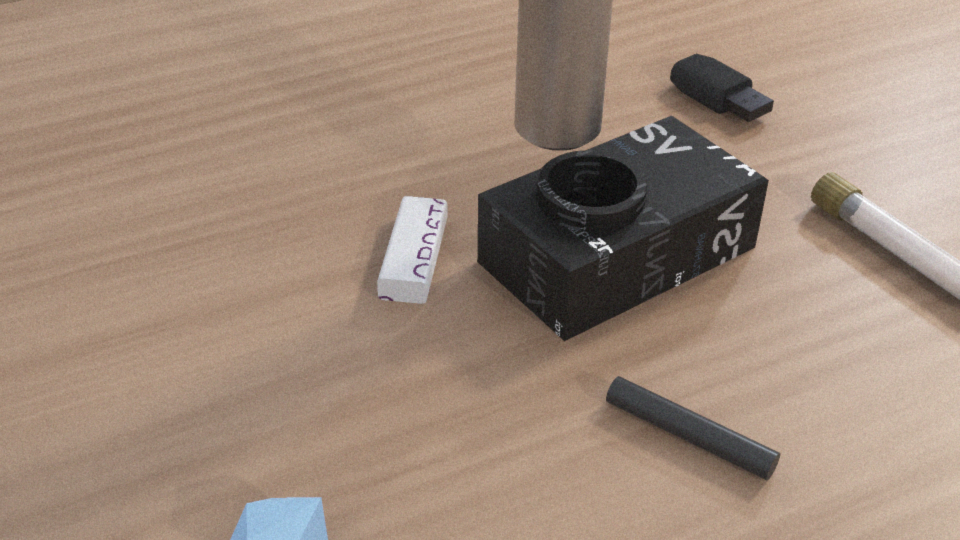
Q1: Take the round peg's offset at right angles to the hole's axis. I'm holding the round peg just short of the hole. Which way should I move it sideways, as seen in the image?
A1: Right.
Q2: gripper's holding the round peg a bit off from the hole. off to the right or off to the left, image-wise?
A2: to the left
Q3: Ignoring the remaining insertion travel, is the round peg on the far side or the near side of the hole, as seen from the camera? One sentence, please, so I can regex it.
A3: It is on the far side.
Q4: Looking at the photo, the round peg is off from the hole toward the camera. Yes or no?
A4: No
